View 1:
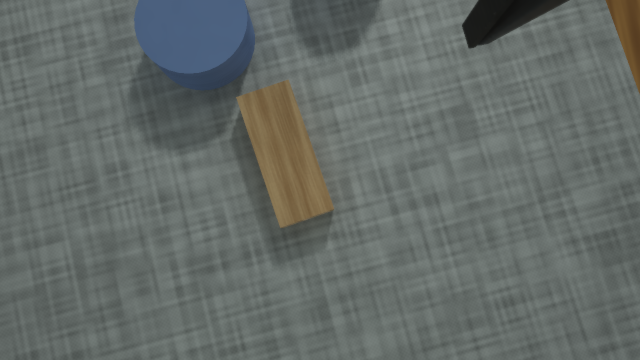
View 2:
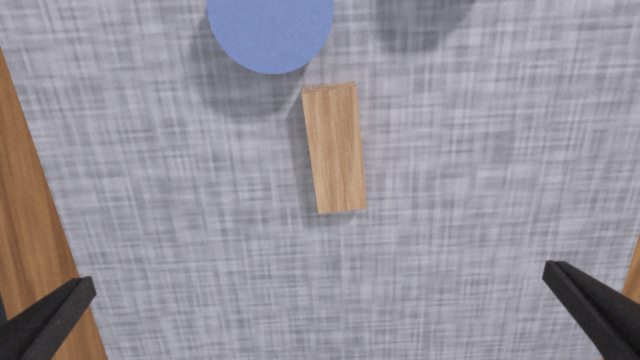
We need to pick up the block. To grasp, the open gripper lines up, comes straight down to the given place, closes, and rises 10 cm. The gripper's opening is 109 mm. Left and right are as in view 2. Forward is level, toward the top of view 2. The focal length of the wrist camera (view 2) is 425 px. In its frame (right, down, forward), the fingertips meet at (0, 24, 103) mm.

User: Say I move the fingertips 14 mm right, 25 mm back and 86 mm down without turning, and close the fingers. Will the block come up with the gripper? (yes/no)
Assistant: yes

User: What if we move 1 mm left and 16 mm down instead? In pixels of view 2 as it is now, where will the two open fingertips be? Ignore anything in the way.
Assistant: (119, 247) and (511, 233)

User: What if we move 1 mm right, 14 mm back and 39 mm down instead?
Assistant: (159, 243) and (478, 232)

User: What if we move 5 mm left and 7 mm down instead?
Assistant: (87, 268) and (511, 253)

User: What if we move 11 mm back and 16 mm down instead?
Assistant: (129, 279) and (506, 266)
